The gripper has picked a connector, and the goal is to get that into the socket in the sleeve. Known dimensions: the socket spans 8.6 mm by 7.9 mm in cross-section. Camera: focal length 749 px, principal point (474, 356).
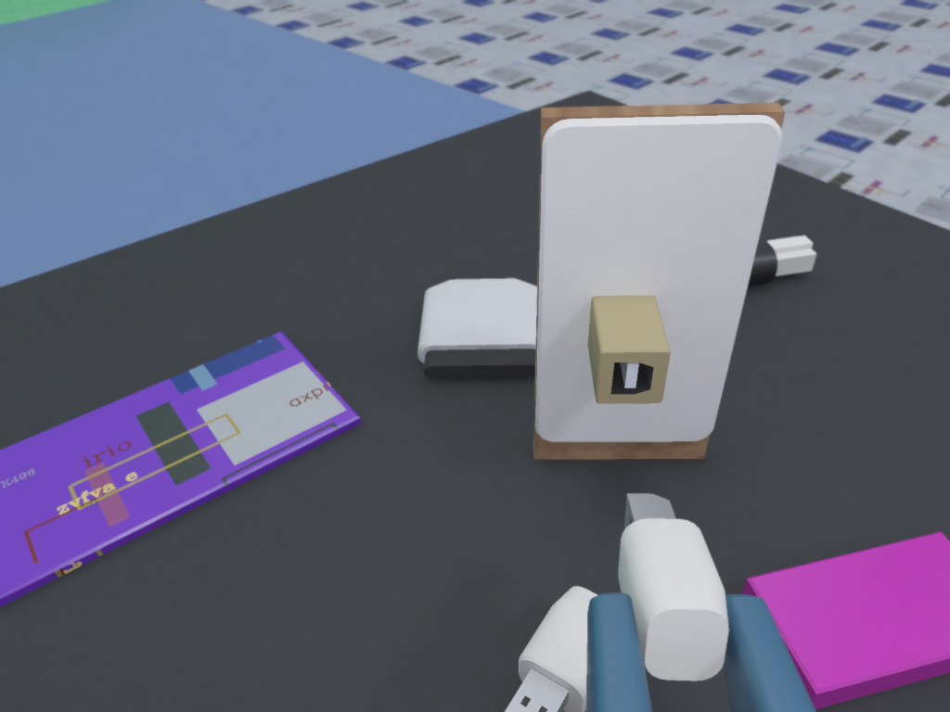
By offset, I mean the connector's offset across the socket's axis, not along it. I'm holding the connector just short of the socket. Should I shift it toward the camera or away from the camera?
I should shift it toward the camera.
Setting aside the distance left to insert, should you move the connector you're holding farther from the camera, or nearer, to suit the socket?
Nearer
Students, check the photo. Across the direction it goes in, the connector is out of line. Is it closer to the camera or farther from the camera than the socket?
Farther
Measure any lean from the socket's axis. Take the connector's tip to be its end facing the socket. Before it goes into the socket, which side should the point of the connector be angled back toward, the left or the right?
It should be angled back toward the right.
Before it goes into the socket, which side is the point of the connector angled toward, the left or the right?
It's angled toward the left.
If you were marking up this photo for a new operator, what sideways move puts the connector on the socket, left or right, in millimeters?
Right, 2.1 mm
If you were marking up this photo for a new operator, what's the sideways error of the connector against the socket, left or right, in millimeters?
Left, 2.1 mm
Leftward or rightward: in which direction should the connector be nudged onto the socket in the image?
Rightward
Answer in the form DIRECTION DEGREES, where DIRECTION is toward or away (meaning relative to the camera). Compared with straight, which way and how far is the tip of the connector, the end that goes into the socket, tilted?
away 17
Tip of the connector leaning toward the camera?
No
